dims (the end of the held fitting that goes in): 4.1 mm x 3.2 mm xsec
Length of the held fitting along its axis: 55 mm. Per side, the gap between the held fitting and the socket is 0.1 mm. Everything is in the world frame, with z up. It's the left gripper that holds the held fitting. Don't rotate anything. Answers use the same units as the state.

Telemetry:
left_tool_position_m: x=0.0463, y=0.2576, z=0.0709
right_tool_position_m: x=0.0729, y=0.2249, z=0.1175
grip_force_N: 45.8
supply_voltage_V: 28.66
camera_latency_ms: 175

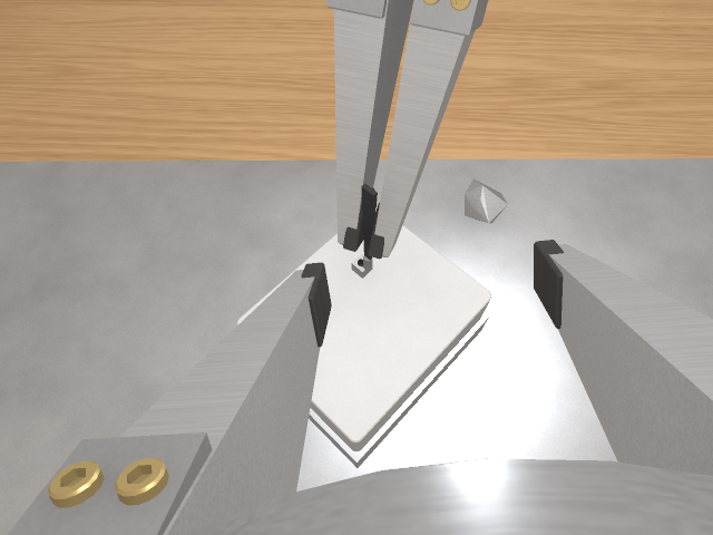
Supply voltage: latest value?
28.66 V

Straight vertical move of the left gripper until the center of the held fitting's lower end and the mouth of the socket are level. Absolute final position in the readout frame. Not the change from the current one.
x=0.0463, y=0.2576, z=0.0707
